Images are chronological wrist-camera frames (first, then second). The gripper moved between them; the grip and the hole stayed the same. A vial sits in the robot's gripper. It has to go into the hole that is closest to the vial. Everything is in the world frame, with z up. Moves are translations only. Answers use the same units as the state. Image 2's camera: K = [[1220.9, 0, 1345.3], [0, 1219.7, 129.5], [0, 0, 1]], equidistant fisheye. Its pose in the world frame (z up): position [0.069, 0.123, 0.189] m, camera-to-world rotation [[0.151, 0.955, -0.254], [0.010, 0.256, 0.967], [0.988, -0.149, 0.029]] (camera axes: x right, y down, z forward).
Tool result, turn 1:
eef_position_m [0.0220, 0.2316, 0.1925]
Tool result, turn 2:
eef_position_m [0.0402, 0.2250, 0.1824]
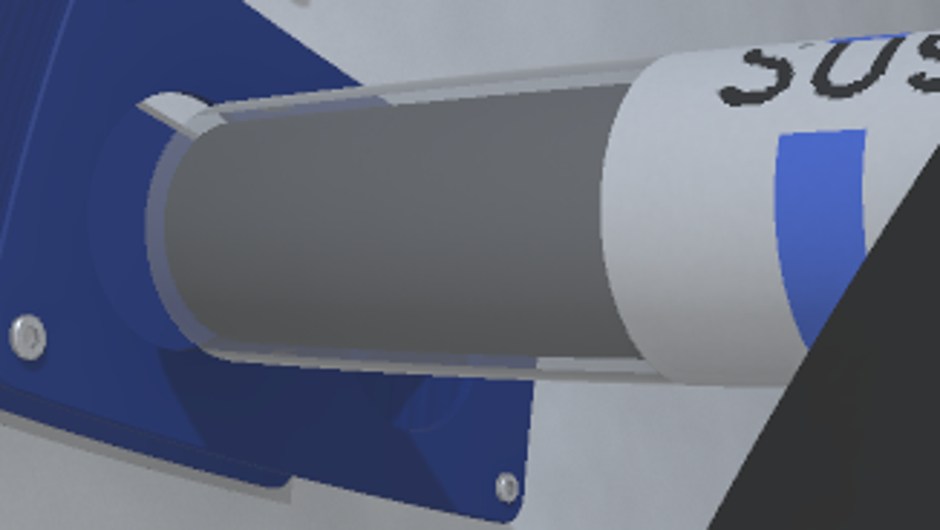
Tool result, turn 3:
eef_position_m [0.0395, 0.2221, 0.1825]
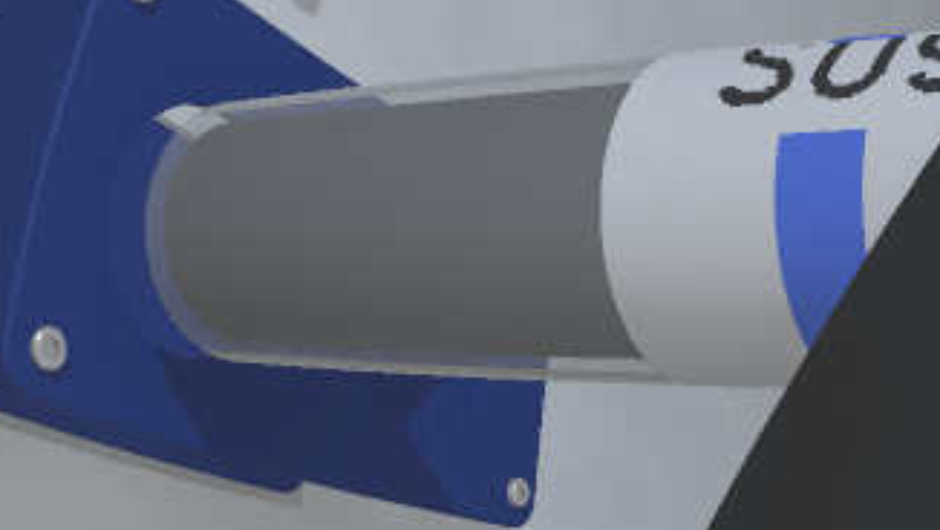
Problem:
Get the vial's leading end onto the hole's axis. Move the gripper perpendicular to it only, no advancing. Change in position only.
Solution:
[0.0000, 0.0000, 0.0000]

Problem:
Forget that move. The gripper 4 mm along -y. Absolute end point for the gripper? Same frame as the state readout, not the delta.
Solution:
[0.0395, 0.2181, 0.1825]
